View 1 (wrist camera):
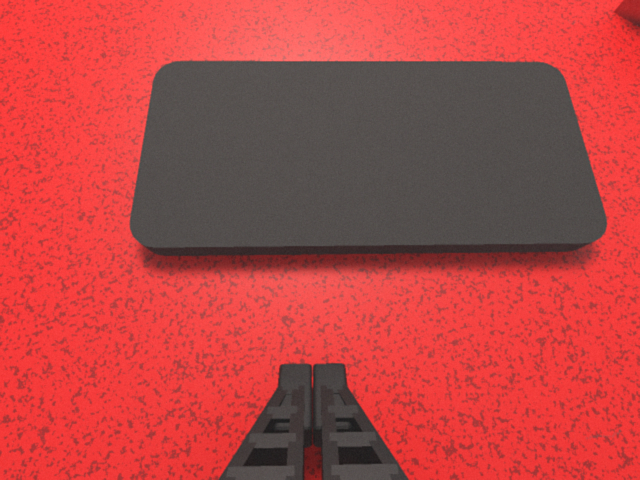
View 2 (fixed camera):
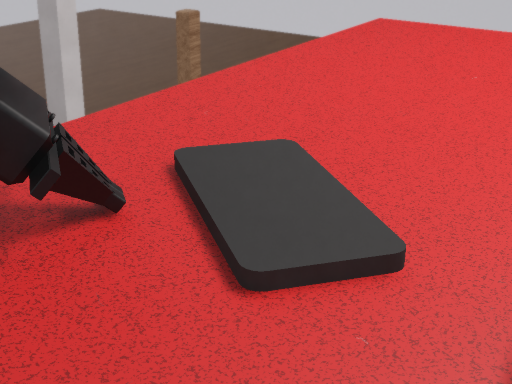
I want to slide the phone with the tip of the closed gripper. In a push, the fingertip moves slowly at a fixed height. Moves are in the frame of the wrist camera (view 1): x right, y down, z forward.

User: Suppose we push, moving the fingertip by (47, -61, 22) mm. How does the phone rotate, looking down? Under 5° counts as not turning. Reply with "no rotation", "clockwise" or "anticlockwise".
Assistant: anticlockwise

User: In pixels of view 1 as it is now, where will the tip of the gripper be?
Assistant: (443, 178)

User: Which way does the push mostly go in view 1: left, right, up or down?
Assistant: up
